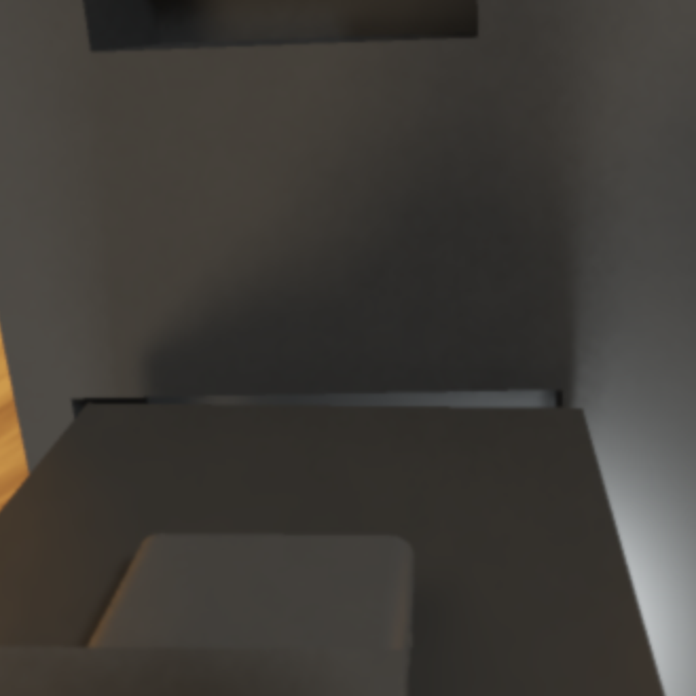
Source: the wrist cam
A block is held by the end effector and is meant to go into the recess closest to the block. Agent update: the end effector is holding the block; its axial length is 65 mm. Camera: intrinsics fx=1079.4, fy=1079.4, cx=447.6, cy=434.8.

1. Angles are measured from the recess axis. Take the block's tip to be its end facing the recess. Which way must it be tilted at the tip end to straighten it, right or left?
right
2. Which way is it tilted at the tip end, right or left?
left
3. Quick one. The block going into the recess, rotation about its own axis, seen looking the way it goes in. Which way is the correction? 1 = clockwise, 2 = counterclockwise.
2
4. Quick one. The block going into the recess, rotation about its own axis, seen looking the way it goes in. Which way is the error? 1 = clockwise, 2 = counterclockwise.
1
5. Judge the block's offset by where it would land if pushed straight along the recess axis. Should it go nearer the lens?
No
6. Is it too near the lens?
Yes
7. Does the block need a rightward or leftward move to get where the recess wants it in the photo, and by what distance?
Leftward, 2 mm
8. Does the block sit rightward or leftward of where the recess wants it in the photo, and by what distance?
Rightward, 2 mm
